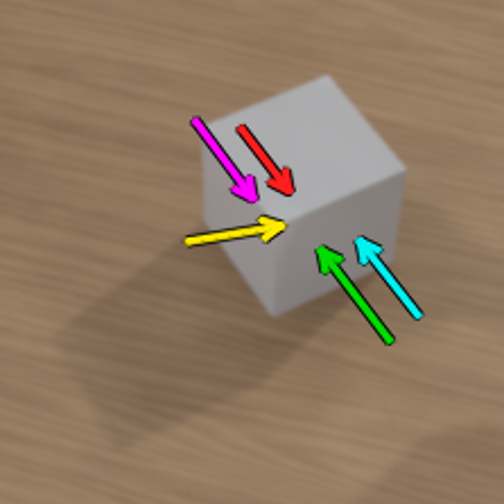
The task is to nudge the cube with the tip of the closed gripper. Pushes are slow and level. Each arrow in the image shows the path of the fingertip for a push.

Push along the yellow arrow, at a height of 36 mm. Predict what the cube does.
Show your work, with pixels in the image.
The push goes from (188, 241) to (281, 225).
In the image, it goes mostly right.
The center of mass is at (300, 196). Projected to the push's height, it's at (300, 189).
The push's line passes below the center of mass.
Pushing right, below the center of mass, turns it counterclockwise.
Answer: It slides, and turns counterclockwise by about 20° (seen from above).
